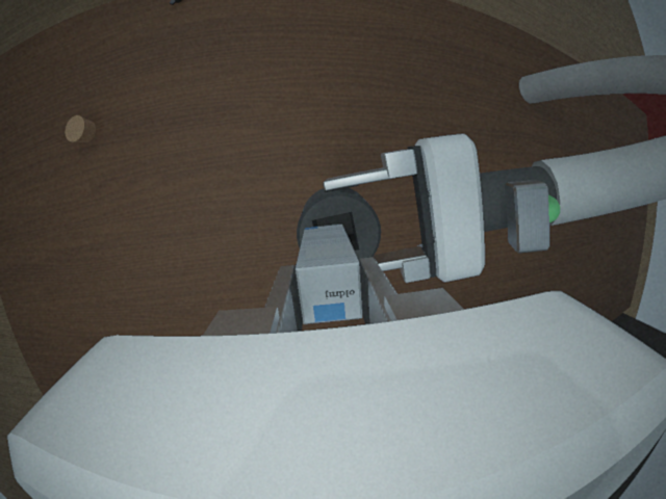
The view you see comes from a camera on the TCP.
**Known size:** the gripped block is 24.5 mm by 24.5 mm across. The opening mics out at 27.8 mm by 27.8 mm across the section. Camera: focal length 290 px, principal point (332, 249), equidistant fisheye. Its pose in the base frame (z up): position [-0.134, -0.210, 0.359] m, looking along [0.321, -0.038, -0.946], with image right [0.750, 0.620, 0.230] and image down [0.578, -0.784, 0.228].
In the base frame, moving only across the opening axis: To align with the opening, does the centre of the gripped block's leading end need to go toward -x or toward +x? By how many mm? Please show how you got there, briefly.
Move to the right ≈ 7.9 mm, along [0.70, 0.68, 0.20]
Move further from the camera ≈ -3.6 mm, along [0.71, -0.70, -0.07]
x: 7.9 × 0.7 + -3.6 × 0.71 = 3.0 mm
Answer: 3.0 mm +x
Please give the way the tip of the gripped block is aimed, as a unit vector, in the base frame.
[0.12, 0.14, -0.98]
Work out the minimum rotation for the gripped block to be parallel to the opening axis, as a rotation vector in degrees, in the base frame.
[3, 1, 1]
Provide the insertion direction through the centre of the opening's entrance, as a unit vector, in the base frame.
[0.10, 0.19, -0.98]
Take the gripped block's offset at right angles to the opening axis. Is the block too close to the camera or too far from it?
Too far
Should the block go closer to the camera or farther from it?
Closer
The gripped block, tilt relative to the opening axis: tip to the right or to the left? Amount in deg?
1 degree left
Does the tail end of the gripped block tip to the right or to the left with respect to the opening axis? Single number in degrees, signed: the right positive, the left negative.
1
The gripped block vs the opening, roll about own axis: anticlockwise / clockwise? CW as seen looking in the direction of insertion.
clockwise
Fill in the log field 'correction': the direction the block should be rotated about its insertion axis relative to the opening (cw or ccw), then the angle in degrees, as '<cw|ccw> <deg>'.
ccw 7
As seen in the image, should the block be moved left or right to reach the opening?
Right
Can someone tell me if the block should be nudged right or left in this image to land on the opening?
It should be nudged right.
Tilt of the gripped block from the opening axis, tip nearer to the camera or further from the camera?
further
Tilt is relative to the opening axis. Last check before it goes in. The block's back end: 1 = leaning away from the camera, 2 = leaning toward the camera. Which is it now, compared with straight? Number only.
2
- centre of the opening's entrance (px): (336, 235)
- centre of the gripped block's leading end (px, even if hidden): (325, 243)
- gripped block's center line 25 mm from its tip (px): (326, 254)
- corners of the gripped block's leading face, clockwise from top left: (306, 228), (340, 225), (343, 258), (310, 261)
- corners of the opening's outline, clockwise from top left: (311, 220), (351, 211), (359, 249), (320, 257)
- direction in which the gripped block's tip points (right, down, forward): [-0.05, -0.26, 0.96]
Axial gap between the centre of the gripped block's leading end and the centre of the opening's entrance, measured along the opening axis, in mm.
Can't tell exactly from this far: probably 0 to 15 mm. A closer look would help.
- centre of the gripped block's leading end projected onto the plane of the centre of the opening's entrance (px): (325, 241)
